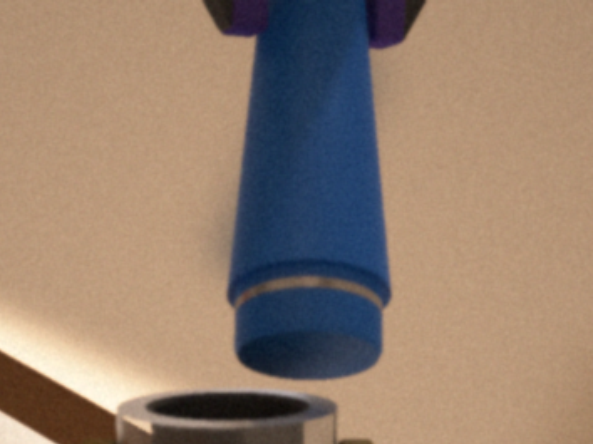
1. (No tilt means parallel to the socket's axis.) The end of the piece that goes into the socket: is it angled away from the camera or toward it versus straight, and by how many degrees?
Toward the camera, 26.6°

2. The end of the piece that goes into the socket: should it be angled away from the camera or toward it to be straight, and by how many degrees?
Away from the camera, 26.6°

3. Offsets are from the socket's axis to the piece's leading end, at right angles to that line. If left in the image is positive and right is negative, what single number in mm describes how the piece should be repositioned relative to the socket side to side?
+13.7 mm

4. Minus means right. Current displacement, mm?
-13.7 mm
